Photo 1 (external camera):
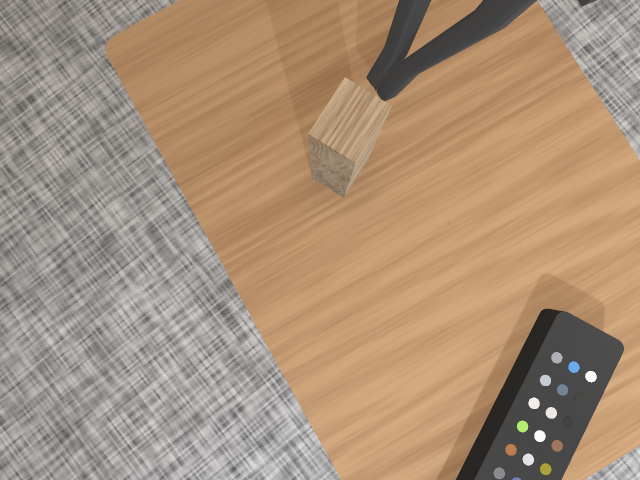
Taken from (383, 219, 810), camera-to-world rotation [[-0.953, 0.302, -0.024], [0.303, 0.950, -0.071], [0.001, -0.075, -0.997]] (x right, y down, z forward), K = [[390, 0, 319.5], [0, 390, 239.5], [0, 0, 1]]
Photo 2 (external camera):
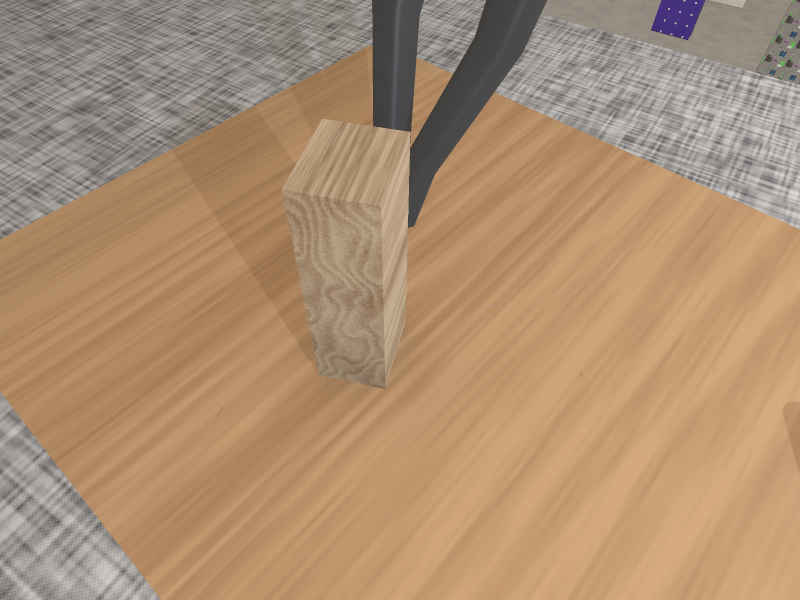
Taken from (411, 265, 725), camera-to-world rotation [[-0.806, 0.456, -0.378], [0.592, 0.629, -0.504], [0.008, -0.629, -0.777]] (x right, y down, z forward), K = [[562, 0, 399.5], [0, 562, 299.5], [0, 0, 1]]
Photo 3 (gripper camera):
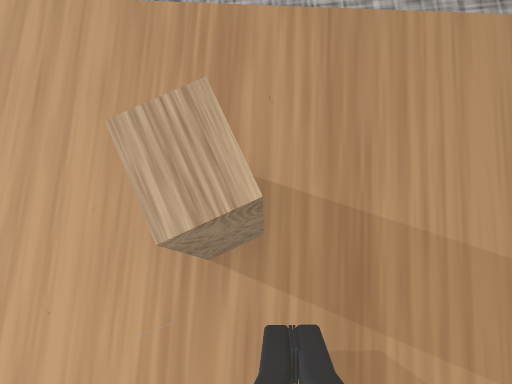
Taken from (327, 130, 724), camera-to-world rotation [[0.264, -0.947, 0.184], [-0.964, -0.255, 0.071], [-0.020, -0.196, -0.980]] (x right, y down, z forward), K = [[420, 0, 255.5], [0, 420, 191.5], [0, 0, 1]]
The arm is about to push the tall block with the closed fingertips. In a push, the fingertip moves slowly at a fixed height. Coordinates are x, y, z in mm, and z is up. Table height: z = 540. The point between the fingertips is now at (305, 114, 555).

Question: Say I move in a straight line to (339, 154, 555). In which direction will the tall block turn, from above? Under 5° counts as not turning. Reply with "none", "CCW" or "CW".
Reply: CW

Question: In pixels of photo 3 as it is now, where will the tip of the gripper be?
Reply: (215, 230)

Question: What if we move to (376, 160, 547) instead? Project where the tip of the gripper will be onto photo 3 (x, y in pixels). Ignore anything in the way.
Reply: (230, 147)

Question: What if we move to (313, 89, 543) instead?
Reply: (352, 333)

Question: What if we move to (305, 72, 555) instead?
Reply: (399, 372)
